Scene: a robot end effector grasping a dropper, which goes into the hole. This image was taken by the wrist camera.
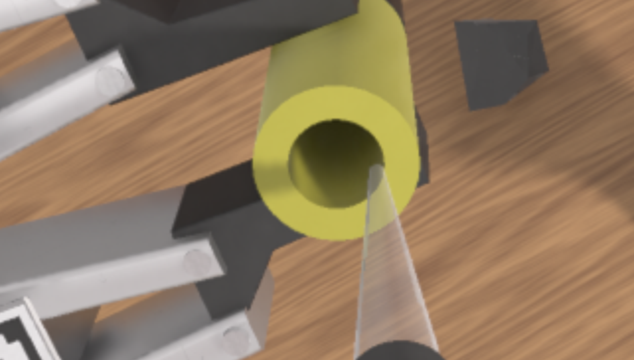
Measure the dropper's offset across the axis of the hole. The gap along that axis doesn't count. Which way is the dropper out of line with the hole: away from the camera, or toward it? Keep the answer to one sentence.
It is out of line away from the camera.
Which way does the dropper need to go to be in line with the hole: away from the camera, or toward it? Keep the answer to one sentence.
It needs to go toward the camera.
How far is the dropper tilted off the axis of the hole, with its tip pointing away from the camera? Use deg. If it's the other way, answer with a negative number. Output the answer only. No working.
-3.4
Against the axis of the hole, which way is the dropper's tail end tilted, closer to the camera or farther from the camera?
Farther
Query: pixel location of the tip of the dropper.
(376, 171)
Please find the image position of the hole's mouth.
(336, 164)
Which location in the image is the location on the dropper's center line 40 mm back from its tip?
(394, 337)
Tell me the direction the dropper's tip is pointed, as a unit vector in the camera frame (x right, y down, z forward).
[-0.01, -0.34, 0.94]
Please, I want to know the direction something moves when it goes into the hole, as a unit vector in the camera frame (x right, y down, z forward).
[0.03, -0.29, 0.96]
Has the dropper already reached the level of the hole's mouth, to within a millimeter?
Yes
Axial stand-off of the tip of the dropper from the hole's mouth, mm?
0 mm
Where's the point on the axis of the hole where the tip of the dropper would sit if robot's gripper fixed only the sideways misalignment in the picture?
(336, 164)
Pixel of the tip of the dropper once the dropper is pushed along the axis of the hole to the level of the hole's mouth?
(376, 170)
